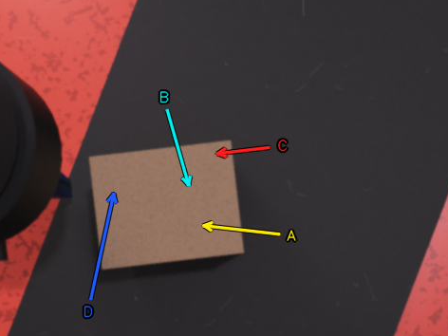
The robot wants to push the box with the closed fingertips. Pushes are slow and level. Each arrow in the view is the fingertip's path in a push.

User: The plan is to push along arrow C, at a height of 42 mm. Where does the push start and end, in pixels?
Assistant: From (268, 147) to (217, 153)

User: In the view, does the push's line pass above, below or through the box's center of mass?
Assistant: Above it

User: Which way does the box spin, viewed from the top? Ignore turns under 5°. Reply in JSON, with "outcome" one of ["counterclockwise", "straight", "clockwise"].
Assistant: {"outcome": "counterclockwise"}
